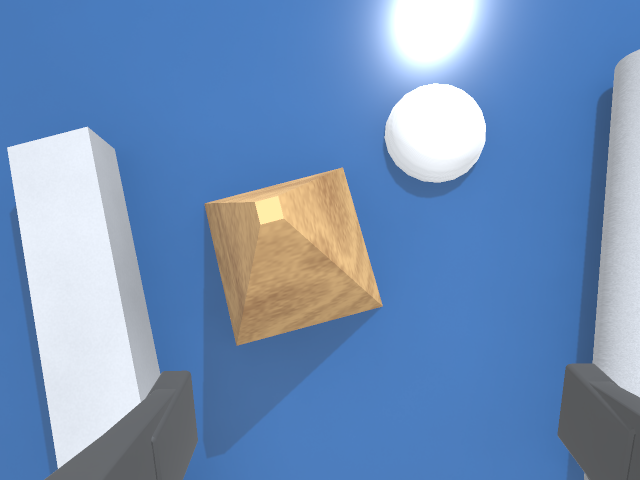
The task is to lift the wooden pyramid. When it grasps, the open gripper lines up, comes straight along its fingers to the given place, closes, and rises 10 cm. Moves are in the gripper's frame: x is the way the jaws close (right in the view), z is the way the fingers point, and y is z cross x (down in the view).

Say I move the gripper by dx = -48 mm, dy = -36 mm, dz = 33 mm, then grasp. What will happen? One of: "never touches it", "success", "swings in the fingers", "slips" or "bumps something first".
success

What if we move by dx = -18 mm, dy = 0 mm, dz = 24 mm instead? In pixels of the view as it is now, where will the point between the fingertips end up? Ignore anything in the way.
(296, 349)

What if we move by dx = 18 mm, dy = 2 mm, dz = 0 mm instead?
(462, 408)

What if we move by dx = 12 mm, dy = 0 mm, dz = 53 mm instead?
(395, 305)

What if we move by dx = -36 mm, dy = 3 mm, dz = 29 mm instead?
(233, 352)

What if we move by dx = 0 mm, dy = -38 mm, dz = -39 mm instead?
(417, 309)

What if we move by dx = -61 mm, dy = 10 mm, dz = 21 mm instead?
(136, 393)

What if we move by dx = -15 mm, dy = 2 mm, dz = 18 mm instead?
(310, 370)
